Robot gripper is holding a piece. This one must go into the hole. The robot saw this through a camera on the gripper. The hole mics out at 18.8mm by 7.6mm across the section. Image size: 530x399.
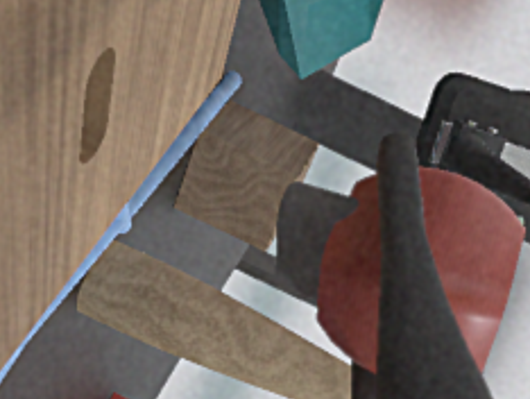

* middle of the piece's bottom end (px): (284, 236)
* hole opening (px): (97, 108)
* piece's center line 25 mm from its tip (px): (471, 291)
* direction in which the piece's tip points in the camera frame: [-0.95, -0.29, 0.11]
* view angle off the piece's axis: 77 degrees
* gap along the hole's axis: 29.2 mm
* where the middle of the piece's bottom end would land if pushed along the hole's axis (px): (75, 135)
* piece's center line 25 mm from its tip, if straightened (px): (457, 319)
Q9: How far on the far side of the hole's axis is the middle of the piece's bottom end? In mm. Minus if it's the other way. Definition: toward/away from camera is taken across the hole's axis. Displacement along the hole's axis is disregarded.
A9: -3.4
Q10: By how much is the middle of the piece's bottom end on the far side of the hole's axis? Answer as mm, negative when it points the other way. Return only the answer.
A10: -3.4
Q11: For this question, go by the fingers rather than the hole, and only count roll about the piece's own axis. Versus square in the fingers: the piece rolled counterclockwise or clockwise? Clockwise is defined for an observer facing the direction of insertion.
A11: counterclockwise
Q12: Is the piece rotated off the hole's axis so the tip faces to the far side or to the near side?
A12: far side
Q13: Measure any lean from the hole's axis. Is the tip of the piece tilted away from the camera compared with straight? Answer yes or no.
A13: yes
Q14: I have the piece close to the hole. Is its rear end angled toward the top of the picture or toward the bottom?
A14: Top
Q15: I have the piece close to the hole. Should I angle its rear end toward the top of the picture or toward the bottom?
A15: Bottom
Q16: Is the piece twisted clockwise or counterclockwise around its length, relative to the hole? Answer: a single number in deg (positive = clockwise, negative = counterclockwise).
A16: 0
